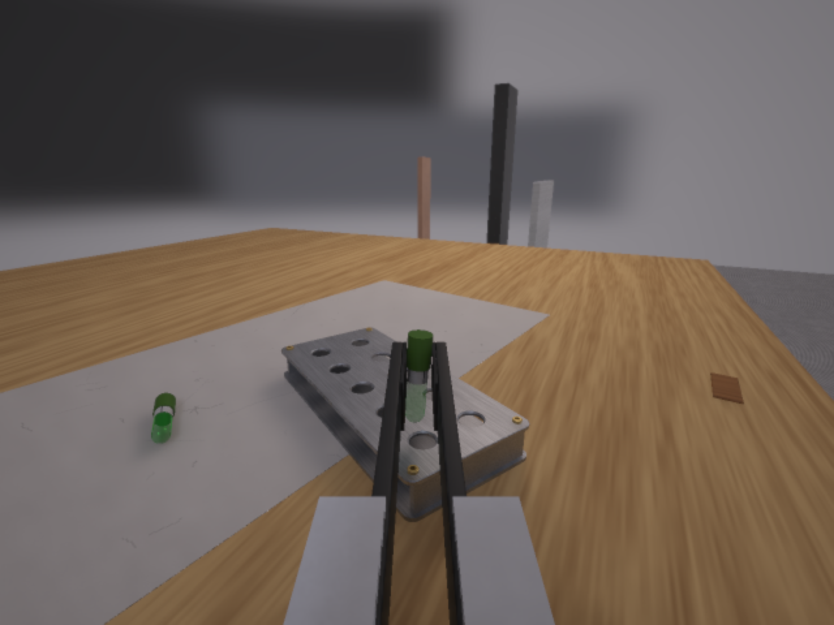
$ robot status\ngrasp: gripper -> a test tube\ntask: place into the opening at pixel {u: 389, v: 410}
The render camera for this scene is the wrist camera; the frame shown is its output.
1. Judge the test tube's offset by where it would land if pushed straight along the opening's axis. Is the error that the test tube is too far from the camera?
No

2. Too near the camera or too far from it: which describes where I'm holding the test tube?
Too near the camera.

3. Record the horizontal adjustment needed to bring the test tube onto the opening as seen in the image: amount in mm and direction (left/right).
11.5 mm left

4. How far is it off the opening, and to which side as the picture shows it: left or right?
11.5 mm to the right

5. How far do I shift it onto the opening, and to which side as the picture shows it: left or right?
11.5 mm to the left

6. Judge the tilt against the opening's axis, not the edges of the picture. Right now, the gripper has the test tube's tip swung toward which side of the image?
Left

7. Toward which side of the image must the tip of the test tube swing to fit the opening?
Right
